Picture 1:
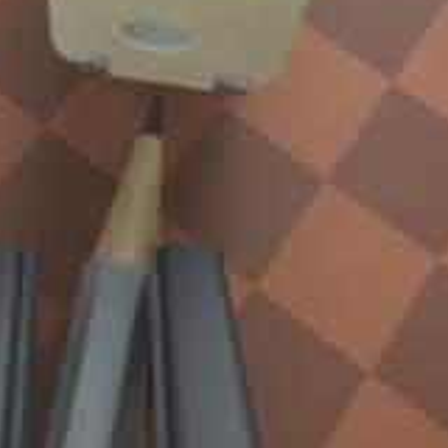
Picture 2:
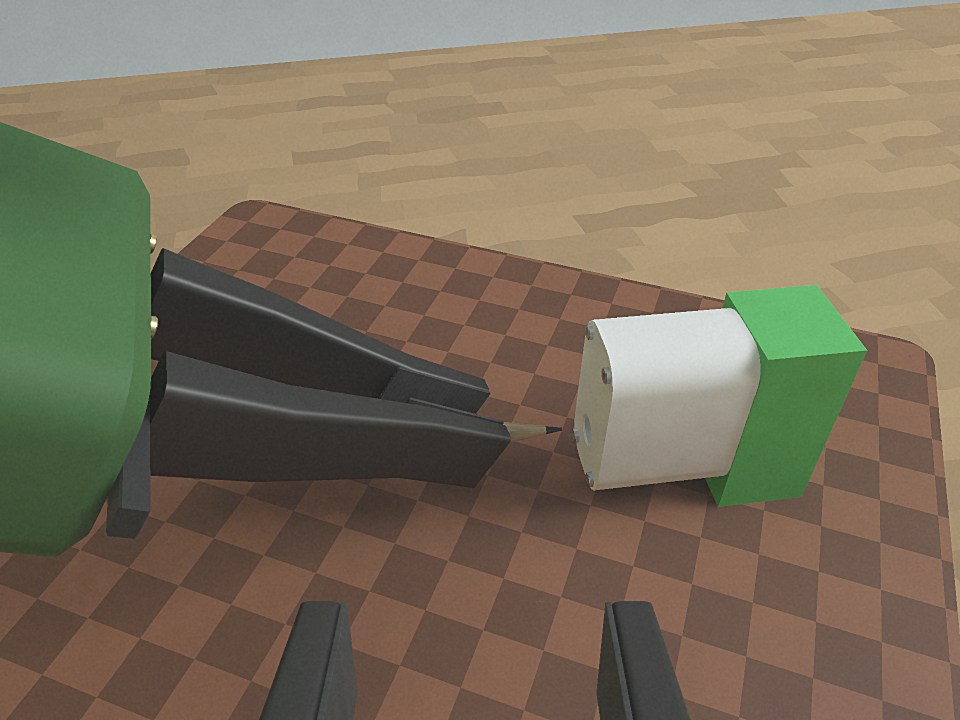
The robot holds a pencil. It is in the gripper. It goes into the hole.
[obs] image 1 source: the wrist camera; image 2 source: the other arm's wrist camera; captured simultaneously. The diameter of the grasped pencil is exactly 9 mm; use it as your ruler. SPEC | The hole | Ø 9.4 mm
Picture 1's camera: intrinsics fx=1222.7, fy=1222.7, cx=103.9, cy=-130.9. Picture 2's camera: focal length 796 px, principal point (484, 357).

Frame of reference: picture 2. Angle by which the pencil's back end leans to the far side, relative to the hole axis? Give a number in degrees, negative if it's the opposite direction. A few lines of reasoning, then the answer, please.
Leading end at (561, 429)
10 mm back along its center line: (530, 431)
If it were straight, that would be at (531, 432)
The difference has a component of 0.3 px to the far side
At about 0.54 px/mm, that's 0.3 / 0.54 = 0.6 mm
Its back end leans asin(0.6 / 10) = 3° that way, so its leading end points to the near side
=> 3

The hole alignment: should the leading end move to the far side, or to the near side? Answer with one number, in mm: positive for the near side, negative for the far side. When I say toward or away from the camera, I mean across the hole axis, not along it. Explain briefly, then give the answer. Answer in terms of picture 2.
Picture 2: leading end at (561, 429), hole at (586, 429)
Picture 1: leading end at (158, 97), hole at (156, 37)
Let g be the gap along the axis, d the offset away from picture 2's camera, and s the offset downward in picture 2
s ≈ -1.0 mm
In picture 2 it looks 7.8 mm out along the axis: 0.97 g + 0.24 d = 7.8
In picture 1 it looks 1.4 mm across the axis (right is positive): -0.66 d + 0.75 s = 1.4
Solving: g = 8.8 mm, d = -3.3 mm
=> -3.3

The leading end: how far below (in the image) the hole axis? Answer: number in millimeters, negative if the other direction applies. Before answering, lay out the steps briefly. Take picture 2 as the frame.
Leading end at (561, 429), hole at (586, 429)
Gap along the axis ≈ 8.8 mm
Pushed straight in, it lands at (588, 426)
Its miss has a component of 3.2 px toward the top of the picture
Scale that way ≈ 3.13 px/mm
Offset = 3.2 / 3.13 = 1.0 mm
=> -1.0

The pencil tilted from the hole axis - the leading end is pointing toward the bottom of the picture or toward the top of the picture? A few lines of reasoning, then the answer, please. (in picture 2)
Leading end at (561, 429)
10 mm back along its center line: (530, 431)
If it were straight, that would be at (531, 432)
The difference has a component of 1.3 px toward the top of the picture
At about 3.17 px/mm, that's 1.3 / 3.17 = 0.4 mm
Its back end leans asin(0.4 / 10) = 2° that way, so its leading end points toward the bottom of the picture
=> down
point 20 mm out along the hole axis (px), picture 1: (134, 191)
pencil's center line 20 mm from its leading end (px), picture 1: (125, 261)
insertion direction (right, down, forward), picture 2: [0.99, -0.09, 0.12]
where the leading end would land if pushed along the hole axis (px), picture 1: (168, 30)

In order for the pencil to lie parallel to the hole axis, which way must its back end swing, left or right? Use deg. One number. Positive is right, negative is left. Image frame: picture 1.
4
